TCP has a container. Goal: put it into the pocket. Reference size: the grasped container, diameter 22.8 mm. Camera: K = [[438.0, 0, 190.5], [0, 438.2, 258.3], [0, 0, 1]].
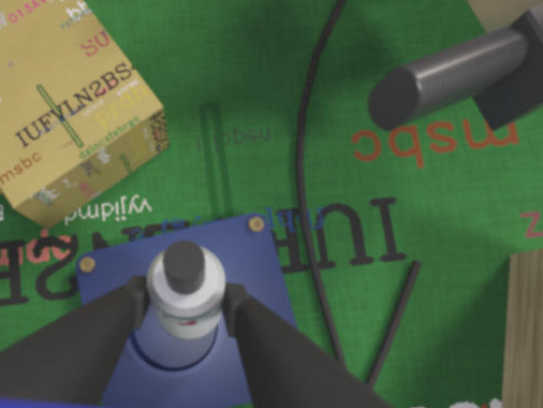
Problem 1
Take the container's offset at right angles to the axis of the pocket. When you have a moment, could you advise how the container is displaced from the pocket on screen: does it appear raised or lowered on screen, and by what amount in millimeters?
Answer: Raised, 6 mm

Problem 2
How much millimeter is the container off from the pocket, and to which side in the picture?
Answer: 6 mm to the right

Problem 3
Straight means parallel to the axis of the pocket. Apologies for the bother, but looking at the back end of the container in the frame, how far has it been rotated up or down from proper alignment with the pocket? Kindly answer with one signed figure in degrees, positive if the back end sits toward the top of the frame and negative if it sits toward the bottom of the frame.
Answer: +16°

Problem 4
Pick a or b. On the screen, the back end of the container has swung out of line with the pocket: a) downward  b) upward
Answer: b
